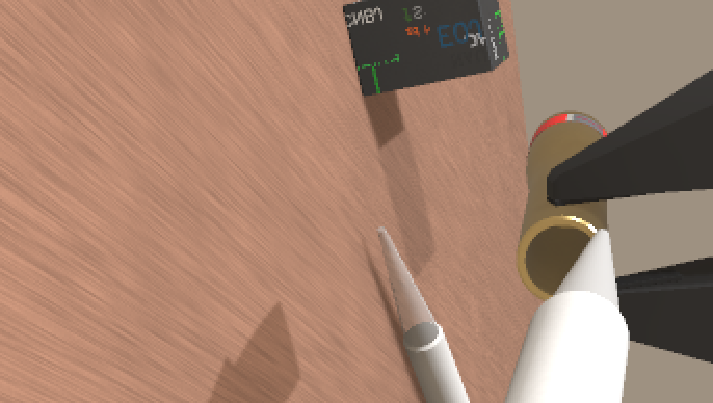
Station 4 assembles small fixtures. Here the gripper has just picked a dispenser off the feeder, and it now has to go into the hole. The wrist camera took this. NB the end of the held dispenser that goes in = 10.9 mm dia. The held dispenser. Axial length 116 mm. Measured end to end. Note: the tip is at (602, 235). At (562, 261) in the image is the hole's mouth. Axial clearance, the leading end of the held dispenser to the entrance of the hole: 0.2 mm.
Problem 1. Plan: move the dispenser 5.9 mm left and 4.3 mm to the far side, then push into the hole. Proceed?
Not yet. Tilt the dispenser's back end 4° right and 2° to the near side, pivoting on its tip. Then make that move, and slide it straight in.

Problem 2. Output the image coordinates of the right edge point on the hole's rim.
(599, 262)

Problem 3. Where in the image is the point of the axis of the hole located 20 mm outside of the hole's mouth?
(559, 299)

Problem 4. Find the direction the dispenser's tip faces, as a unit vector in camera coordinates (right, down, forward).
[0.14, -0.25, 0.96]

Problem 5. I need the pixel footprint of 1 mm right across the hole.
6.5

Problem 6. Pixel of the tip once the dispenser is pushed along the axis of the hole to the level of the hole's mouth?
(602, 235)
